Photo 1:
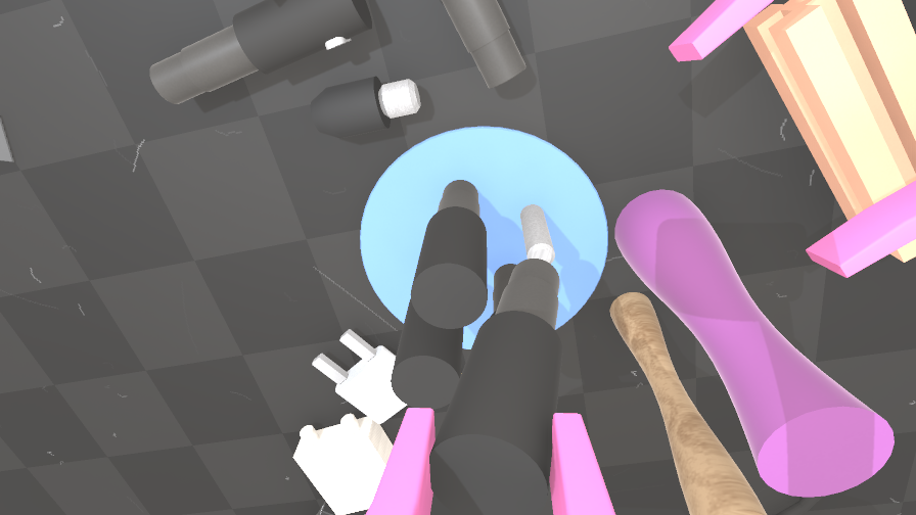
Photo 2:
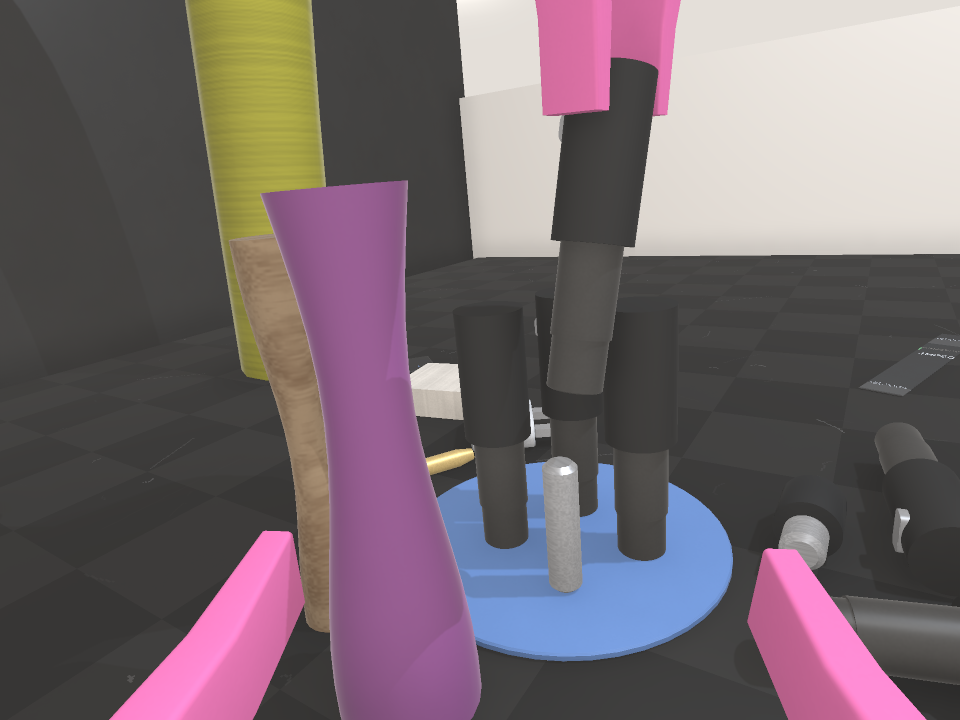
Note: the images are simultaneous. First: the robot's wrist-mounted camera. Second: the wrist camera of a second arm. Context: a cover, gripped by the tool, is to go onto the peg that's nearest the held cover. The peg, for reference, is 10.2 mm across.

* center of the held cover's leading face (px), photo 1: (535, 280)
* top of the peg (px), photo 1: (541, 257)
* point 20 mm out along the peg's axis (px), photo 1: (547, 285)
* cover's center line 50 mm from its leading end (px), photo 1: (512, 373)
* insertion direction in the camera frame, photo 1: [0.05, -0.46, 0.89]
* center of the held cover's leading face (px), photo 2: (574, 388)
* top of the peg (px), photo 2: (559, 462)
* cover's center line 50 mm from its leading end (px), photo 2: (597, 203)
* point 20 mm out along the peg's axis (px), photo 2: (555, 396)
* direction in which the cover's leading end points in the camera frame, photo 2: [-0.09, 0.98, 0.18]
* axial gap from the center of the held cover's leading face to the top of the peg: 22 mm
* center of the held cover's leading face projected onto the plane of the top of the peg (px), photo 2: (577, 459)
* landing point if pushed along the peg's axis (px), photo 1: (529, 250)
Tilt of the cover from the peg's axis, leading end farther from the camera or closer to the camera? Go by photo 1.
farther
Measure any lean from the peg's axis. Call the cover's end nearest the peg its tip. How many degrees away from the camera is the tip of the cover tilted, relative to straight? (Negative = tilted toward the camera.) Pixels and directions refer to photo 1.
5.5°
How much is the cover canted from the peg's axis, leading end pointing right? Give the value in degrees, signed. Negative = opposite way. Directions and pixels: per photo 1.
10.4
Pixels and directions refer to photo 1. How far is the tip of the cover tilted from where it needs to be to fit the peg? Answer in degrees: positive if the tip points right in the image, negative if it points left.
+10.4°
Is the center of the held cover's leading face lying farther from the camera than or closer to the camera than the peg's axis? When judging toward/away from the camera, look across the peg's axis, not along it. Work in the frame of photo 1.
closer
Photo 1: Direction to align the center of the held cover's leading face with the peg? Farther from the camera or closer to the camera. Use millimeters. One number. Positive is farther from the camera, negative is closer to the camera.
4
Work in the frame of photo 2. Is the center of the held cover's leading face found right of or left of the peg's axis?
right
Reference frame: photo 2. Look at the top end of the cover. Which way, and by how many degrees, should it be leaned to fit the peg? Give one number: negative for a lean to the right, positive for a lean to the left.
+9.3°
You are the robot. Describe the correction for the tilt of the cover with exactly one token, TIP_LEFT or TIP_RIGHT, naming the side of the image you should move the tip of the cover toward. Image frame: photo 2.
TIP_RIGHT
